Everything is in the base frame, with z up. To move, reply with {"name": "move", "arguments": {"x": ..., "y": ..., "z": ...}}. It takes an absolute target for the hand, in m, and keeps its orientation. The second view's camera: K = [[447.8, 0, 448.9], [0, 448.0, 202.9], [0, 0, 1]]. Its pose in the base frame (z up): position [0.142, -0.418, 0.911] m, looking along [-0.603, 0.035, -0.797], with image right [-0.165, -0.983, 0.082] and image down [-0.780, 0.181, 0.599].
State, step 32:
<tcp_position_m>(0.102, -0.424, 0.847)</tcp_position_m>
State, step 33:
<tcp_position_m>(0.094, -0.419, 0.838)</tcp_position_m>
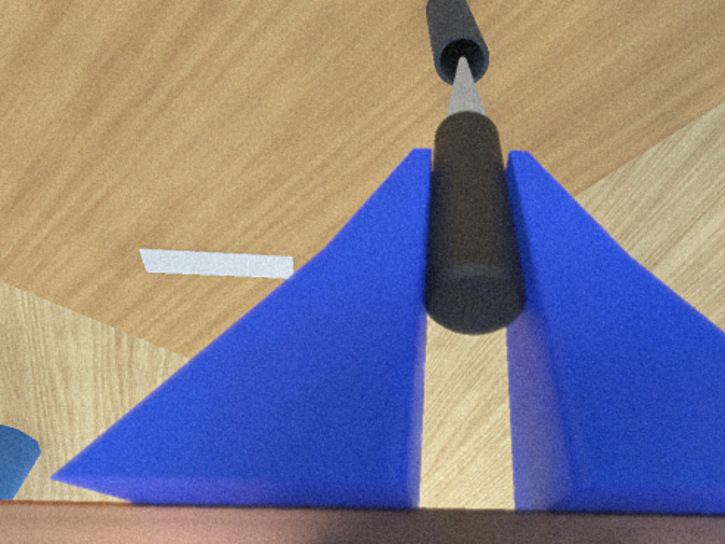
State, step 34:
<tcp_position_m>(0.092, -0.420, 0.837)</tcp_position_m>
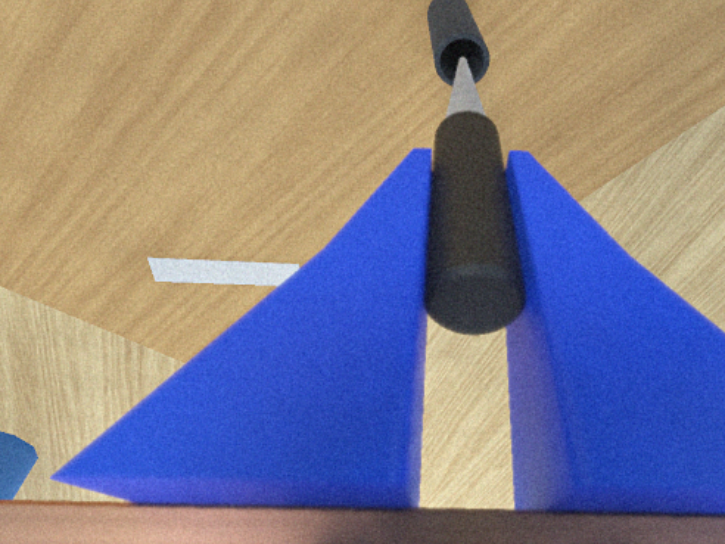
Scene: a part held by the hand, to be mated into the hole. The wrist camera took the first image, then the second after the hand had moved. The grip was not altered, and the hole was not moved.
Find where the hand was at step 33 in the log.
(0.094, -0.419, 0.838)
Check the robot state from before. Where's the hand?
(0.092, -0.420, 0.837)
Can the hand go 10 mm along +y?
{"name": "move", "arguments": {"x": 0.092, "y": -0.410, "z": 0.837}}
